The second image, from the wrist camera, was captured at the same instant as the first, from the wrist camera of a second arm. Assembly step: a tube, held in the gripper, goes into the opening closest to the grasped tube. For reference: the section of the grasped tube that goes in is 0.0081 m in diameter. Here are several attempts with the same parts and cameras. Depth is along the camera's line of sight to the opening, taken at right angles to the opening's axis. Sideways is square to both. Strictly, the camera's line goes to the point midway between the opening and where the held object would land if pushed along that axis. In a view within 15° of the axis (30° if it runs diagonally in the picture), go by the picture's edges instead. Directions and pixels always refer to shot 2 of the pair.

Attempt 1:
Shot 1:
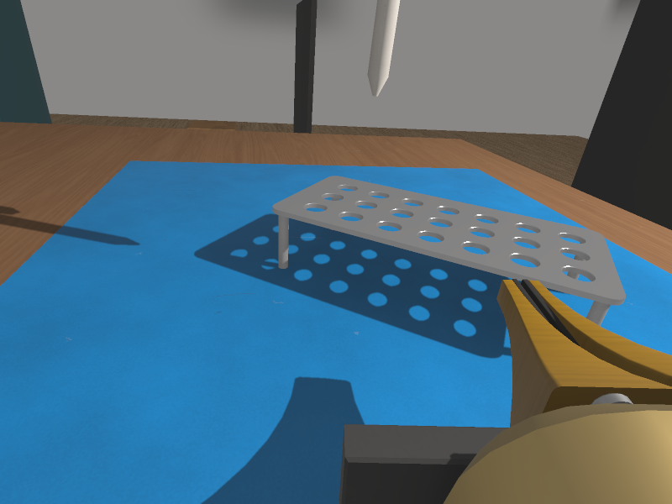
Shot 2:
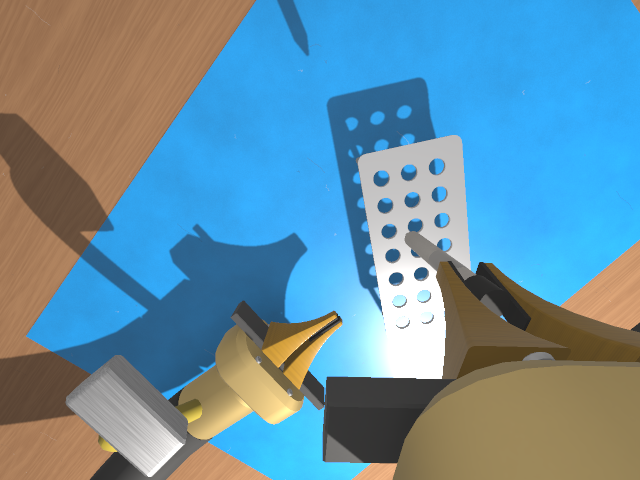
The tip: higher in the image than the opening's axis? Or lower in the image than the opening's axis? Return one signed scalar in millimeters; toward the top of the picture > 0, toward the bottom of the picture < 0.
-5.8

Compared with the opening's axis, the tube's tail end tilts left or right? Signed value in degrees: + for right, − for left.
3

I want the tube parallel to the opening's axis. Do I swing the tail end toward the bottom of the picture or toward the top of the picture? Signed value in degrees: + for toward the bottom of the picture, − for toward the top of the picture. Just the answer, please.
0
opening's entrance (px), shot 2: [385, 205]

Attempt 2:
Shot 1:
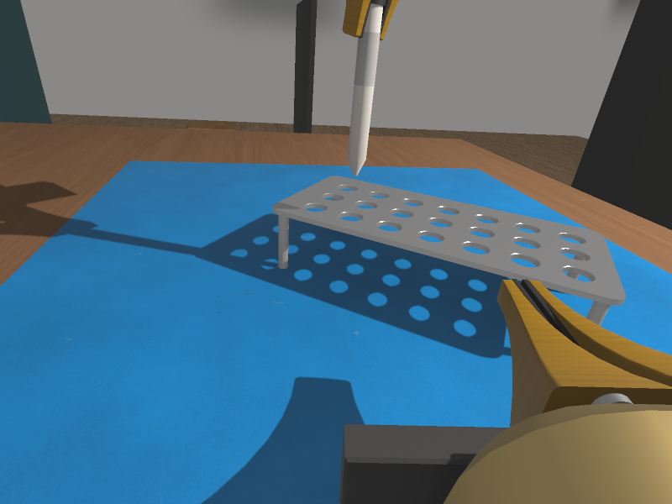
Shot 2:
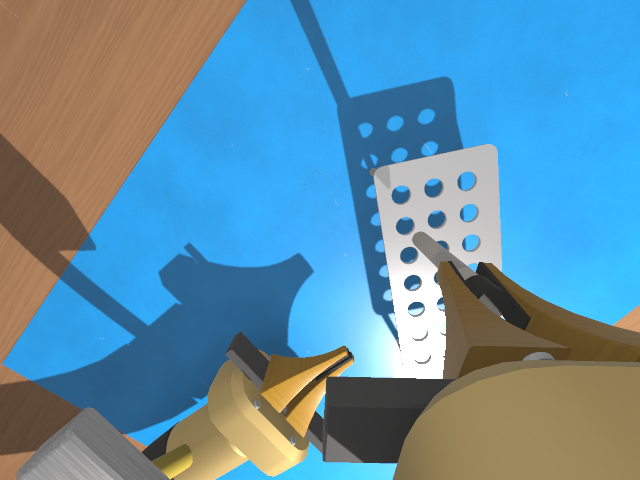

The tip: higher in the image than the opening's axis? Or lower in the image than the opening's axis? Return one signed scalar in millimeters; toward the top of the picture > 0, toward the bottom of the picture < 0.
0.0

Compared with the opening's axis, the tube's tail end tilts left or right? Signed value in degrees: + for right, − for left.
0

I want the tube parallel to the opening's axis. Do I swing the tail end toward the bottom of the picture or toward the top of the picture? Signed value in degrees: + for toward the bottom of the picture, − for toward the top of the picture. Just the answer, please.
0
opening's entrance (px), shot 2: [405, 226]

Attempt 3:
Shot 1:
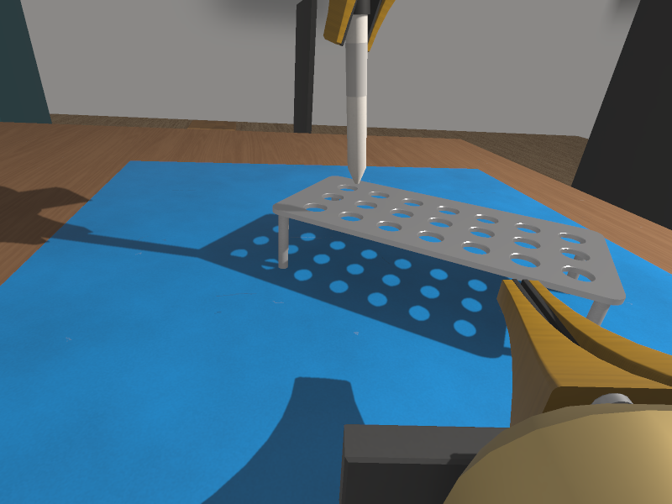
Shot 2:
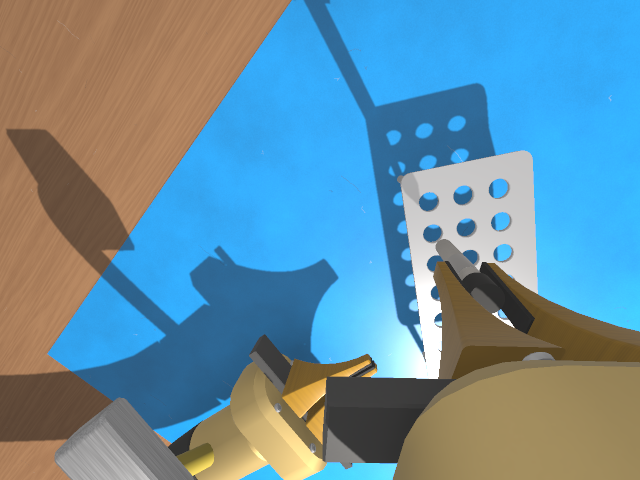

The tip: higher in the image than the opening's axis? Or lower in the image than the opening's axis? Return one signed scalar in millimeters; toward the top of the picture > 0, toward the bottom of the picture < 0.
-1.4

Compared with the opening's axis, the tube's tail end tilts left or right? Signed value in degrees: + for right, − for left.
-7

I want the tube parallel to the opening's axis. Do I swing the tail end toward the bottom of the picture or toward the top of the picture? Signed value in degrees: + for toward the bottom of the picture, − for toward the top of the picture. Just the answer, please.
3
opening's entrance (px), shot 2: [432, 233]

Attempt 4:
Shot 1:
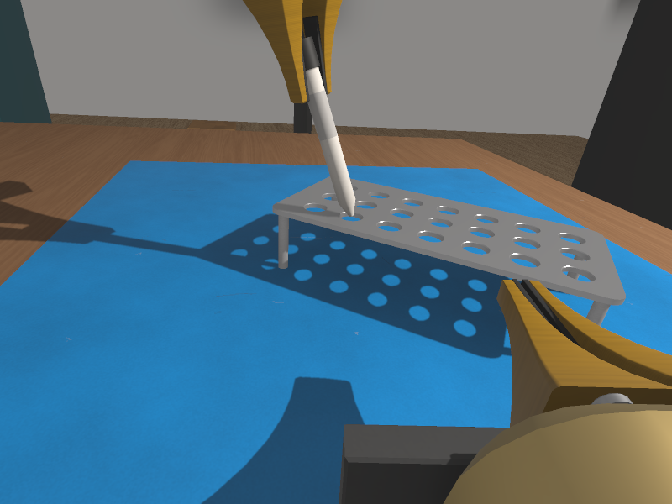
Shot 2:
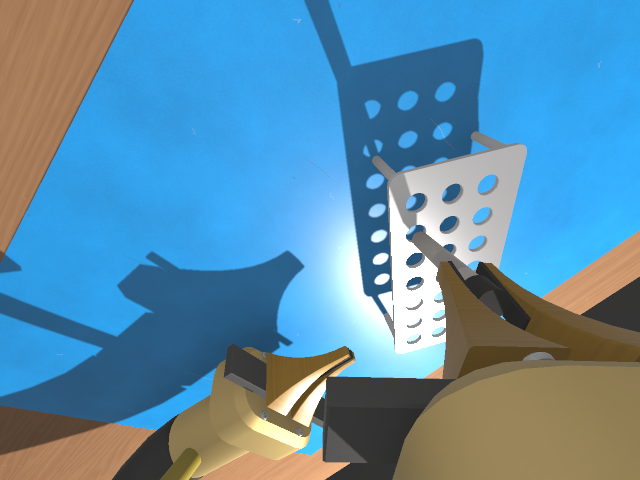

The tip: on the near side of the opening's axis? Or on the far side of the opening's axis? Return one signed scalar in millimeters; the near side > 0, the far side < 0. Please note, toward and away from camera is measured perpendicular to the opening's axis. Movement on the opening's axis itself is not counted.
-0.1

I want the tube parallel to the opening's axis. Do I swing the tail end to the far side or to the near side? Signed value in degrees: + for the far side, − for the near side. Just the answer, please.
21
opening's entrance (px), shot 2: [416, 233]

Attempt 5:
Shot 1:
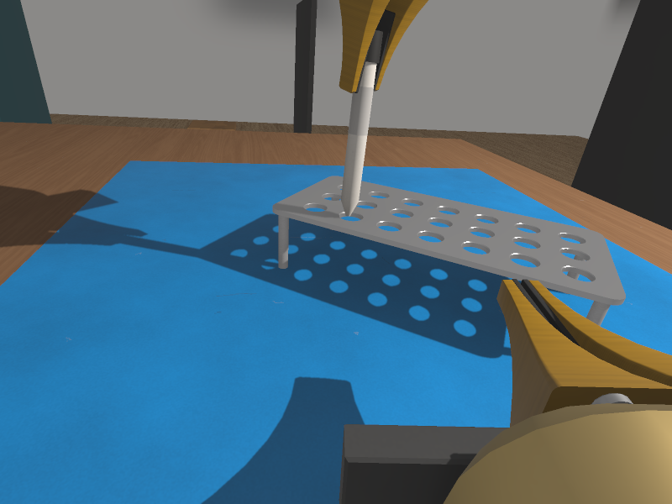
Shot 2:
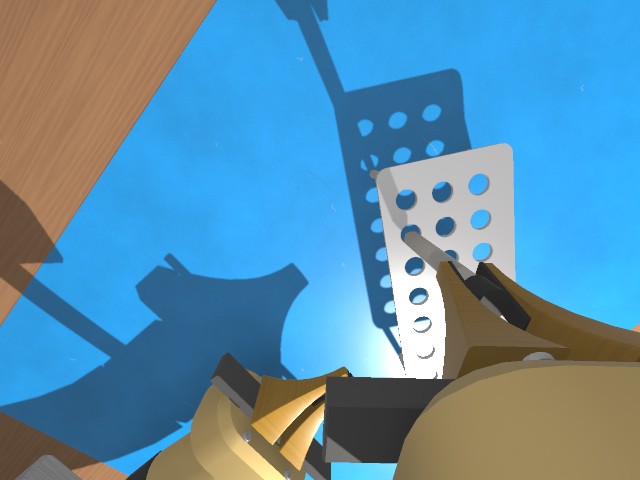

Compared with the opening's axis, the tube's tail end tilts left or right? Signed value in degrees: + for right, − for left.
2

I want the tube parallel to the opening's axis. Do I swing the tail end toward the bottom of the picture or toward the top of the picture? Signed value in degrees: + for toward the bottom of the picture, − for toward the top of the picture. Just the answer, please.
0
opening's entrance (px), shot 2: [411, 234]

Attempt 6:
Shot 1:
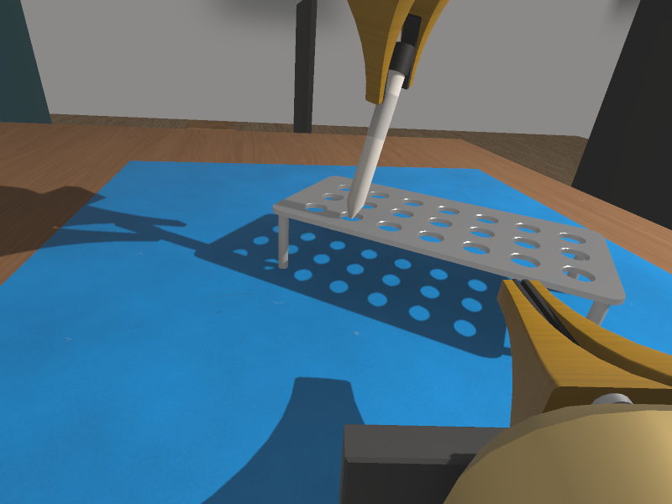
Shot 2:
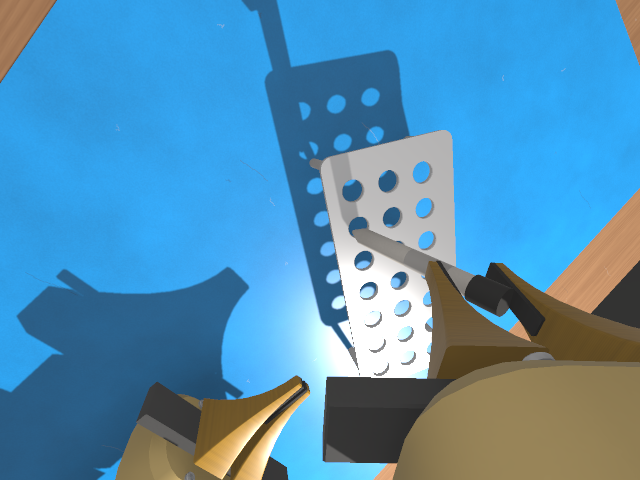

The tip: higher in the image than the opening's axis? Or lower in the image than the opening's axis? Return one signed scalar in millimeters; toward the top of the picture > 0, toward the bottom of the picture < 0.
-1.9

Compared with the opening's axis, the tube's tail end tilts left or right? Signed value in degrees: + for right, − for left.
17

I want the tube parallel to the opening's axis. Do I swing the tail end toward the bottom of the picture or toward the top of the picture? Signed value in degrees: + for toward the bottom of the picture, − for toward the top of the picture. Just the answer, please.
-3
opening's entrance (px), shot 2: [359, 227]
